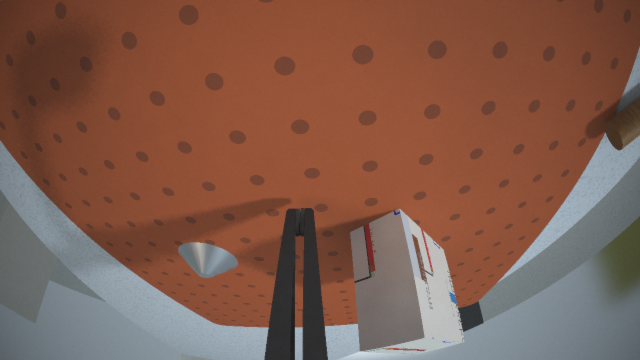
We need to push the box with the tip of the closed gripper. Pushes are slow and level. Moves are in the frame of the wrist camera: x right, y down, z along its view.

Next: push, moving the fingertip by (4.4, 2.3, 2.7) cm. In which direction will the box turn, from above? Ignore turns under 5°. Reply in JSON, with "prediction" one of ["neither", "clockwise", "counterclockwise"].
{"prediction": "neither"}
